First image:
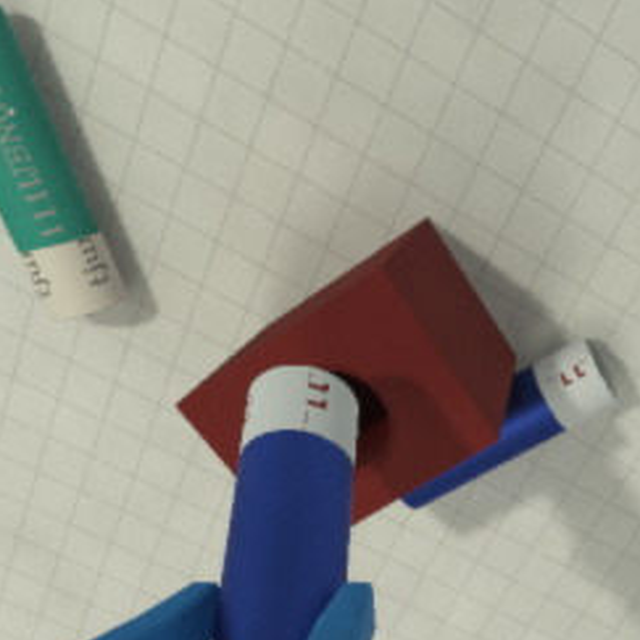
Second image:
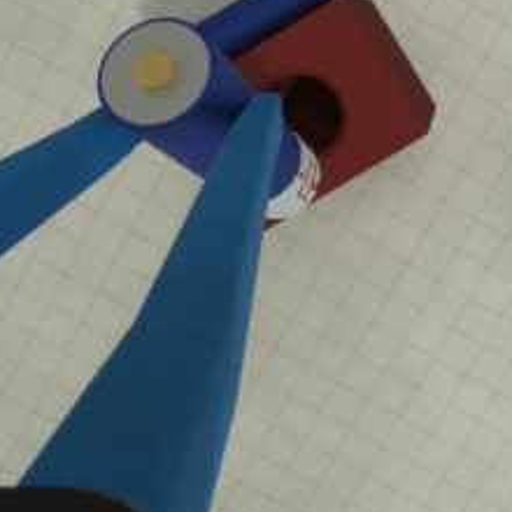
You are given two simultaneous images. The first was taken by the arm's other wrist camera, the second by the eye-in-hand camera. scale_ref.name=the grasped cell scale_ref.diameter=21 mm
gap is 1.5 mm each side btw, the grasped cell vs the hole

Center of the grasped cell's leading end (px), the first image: [304, 403]
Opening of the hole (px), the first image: [335, 425]
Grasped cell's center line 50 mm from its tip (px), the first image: [282, 614]
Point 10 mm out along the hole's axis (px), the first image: [325, 440]
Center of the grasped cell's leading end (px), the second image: [279, 178]
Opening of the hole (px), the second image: [298, 117]
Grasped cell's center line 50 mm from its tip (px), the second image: [201, 111]
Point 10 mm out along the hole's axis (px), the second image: [290, 122]
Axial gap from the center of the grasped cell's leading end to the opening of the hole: 22.6 mm
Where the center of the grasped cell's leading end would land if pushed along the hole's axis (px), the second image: [297, 162]
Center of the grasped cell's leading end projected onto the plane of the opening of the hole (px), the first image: [330, 370]

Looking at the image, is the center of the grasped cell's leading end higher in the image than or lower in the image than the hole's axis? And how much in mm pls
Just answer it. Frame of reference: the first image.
Higher, 12.5 mm

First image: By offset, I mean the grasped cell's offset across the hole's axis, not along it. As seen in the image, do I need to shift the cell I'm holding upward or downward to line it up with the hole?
downward

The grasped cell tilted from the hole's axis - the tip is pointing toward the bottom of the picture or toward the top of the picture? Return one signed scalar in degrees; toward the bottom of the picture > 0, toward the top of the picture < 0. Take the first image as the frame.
-26

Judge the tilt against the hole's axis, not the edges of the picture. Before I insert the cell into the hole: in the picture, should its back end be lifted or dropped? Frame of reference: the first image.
Lifted

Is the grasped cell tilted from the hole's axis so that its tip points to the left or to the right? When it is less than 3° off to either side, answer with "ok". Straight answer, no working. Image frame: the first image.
Left

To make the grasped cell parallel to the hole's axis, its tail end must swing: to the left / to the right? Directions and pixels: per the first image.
Left

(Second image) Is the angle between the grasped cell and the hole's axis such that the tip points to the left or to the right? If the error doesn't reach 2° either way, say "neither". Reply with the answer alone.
Right

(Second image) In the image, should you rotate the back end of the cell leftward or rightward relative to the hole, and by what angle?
Rightward, 5°
